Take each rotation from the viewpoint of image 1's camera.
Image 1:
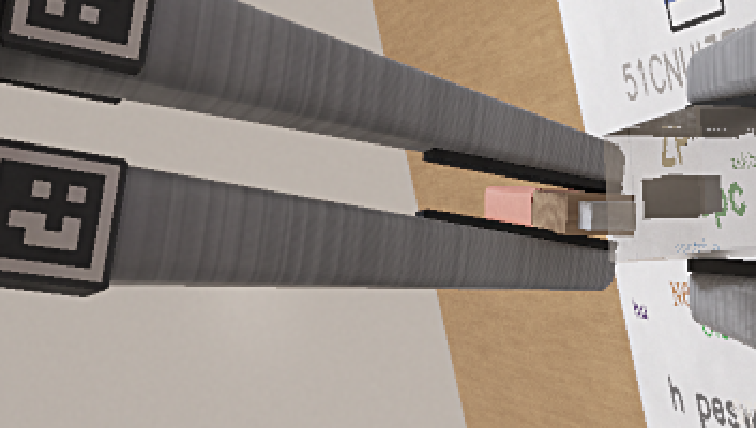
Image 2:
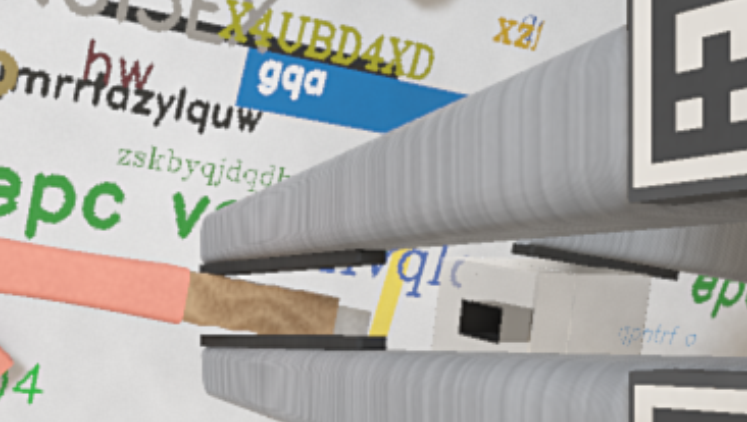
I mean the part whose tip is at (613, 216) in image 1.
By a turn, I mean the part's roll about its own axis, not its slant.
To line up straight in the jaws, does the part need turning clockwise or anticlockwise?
clockwise

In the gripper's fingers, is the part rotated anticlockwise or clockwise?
anticlockwise
